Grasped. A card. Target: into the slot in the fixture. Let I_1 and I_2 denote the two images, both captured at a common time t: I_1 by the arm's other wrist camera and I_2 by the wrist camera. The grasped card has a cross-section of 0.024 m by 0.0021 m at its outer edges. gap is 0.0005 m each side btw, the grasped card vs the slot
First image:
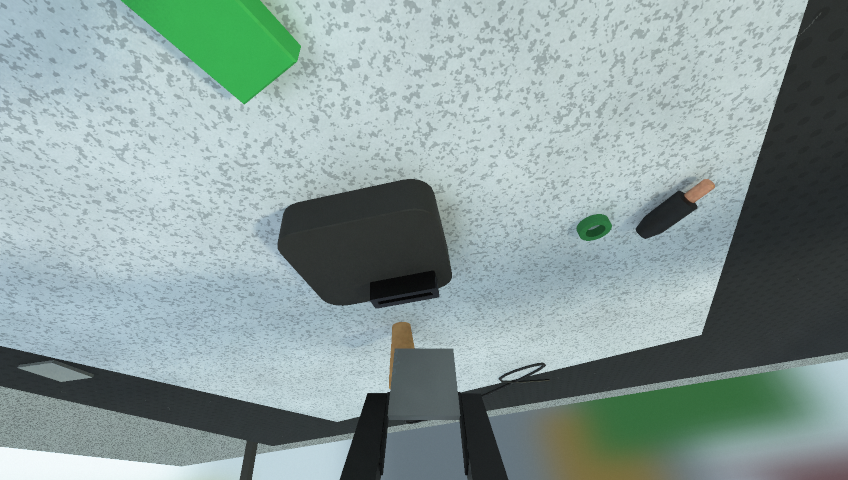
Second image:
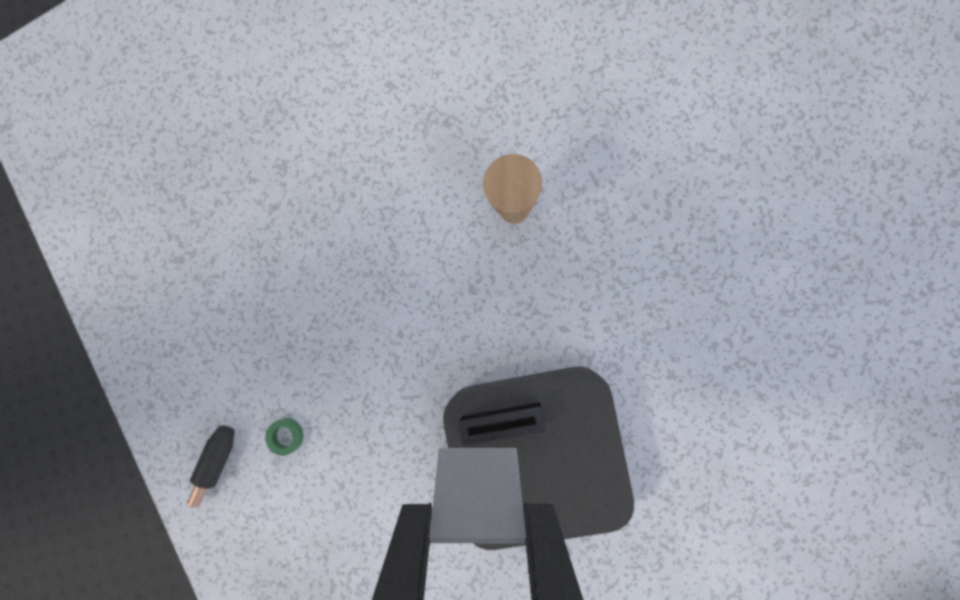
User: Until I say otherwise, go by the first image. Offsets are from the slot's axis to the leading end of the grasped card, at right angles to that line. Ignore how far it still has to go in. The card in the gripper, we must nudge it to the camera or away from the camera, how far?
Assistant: Away from the camera, 1 mm.
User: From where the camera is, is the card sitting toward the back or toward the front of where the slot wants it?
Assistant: front
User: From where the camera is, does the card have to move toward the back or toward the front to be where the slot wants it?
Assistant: back
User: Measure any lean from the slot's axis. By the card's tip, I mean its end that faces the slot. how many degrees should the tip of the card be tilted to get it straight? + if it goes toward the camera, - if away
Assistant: +27.1°
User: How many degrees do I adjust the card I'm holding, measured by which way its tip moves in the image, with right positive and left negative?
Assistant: -4.5°
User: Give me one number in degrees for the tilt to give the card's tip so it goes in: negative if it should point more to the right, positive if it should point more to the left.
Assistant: +4.5°
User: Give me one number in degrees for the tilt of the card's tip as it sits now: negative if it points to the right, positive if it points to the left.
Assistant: -4.5°
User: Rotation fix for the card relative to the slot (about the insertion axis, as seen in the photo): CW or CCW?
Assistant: CCW
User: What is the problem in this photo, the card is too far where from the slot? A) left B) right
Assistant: B
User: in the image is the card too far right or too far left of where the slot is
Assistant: too far right
